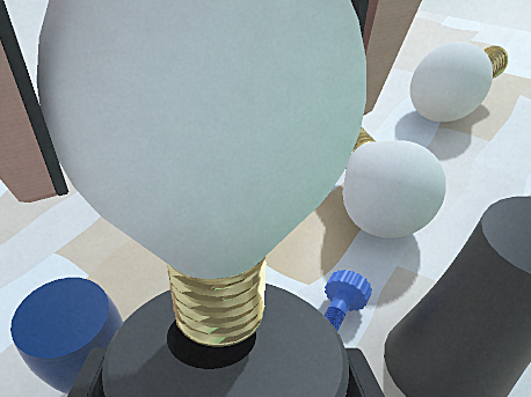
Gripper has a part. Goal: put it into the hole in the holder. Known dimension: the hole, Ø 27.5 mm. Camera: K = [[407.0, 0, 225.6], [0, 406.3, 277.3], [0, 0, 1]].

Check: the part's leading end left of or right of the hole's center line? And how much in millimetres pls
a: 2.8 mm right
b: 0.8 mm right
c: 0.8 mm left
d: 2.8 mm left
a
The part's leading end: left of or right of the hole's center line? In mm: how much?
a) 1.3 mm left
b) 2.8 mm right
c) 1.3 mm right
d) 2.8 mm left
b
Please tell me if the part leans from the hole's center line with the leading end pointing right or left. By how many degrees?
Right, 1 degree
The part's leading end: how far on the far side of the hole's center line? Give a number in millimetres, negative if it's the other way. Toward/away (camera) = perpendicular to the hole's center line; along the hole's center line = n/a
-1.3
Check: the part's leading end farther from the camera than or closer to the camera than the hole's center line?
Closer
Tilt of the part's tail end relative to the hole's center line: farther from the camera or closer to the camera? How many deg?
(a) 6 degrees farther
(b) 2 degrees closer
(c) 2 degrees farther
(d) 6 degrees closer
d
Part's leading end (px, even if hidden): (219, 313)
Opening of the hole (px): (211, 334)
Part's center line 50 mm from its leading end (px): (208, 152)
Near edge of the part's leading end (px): (221, 345)
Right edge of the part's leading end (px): (260, 311)
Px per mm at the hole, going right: 3.3
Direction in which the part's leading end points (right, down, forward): [0.04, 0.73, 0.68]
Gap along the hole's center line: 9.5 mm
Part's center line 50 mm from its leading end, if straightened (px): (213, 142)
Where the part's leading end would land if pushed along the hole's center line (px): (220, 337)
